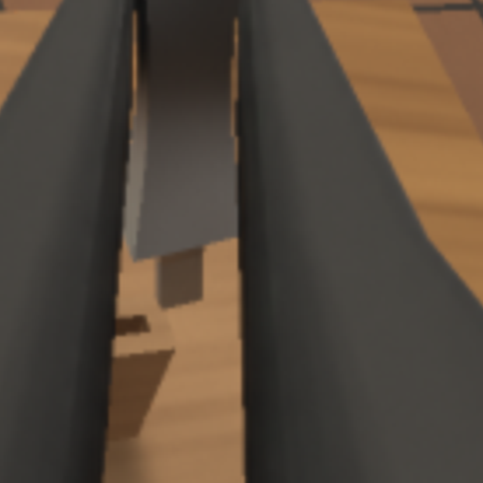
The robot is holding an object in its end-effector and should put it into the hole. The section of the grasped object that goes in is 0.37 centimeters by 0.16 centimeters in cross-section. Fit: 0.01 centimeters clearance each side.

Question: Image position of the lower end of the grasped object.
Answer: (178, 299)
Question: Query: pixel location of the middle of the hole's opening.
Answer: (127, 325)
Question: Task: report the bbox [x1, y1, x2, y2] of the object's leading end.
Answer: [155, 287, 202, 311]
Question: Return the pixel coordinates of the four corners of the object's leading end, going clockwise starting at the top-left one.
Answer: (155, 297), (196, 287), (202, 300), (160, 311)
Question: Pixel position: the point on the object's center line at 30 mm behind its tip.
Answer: (185, 26)
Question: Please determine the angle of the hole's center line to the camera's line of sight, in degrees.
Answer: 40 degrees
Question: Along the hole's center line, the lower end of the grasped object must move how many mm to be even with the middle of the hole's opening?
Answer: 4.8 mm
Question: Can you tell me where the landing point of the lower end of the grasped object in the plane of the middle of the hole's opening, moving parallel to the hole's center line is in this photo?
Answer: (163, 334)
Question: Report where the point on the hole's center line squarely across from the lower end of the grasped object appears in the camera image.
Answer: (141, 290)
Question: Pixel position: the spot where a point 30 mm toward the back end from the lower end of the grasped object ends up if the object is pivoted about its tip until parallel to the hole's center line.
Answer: (282, 53)
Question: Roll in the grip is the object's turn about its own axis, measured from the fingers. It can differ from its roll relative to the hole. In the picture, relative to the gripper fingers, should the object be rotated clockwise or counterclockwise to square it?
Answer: It should be rotated clockwise.
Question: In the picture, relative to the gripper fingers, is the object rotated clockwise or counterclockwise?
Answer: It's rotated counterclockwise.
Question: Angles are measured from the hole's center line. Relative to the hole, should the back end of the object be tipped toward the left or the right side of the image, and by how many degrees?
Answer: Toward the right side, 15 degrees
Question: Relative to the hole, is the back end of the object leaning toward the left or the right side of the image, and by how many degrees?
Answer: Toward the left side, 15 degrees
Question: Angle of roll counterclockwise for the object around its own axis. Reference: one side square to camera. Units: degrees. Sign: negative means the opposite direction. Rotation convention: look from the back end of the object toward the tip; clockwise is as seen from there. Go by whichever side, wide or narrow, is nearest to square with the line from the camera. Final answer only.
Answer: +18
